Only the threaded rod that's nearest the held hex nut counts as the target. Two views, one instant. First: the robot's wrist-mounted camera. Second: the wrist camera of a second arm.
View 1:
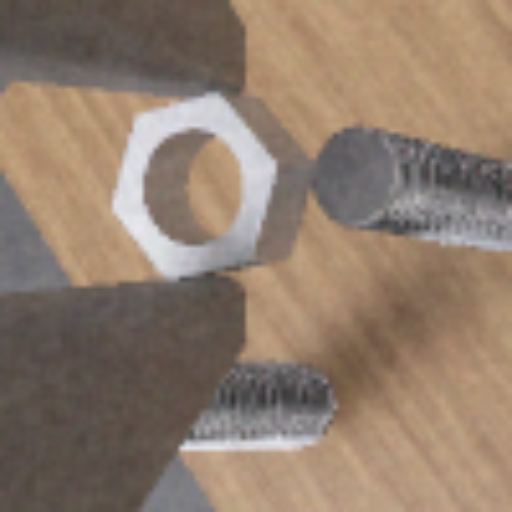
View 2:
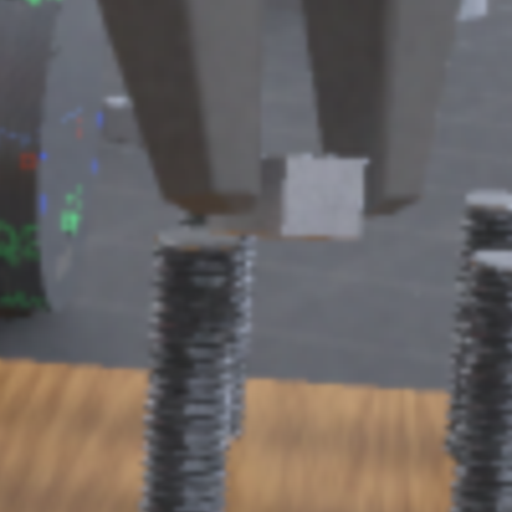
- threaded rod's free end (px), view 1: (353, 175)
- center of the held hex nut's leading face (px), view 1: (236, 187)
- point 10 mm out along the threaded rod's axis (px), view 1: (279, 160)
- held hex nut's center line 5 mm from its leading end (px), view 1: (204, 187)
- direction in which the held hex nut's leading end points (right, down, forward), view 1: [0.48, -0.03, 0.88]
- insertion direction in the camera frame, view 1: [0.57, 0.07, 0.82]
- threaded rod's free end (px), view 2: (198, 236)
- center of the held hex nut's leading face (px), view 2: (285, 235)
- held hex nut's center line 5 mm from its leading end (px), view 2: (288, 176)
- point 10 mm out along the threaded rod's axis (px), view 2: (204, 123)
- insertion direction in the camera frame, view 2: [-0.05, 0.97, 0.22]
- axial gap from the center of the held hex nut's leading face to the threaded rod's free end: 1.7 mm
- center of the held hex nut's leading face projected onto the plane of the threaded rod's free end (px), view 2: (283, 255)
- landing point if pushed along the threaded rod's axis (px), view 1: (249, 189)
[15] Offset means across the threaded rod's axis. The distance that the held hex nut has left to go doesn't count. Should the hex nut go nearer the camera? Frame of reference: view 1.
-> Yes
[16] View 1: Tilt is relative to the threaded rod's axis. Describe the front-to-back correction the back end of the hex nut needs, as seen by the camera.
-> Leaning away from the camera
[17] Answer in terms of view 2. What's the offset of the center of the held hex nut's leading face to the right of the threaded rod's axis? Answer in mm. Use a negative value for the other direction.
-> 7.5
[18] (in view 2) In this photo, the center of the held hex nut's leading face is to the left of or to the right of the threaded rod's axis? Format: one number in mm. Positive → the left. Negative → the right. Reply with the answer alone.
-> -7.5
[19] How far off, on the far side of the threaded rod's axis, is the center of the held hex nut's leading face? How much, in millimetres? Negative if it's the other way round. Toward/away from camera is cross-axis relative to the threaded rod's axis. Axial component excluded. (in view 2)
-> -6.1
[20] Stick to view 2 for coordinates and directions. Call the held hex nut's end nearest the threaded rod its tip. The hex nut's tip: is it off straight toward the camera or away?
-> Toward, by 8.6°.
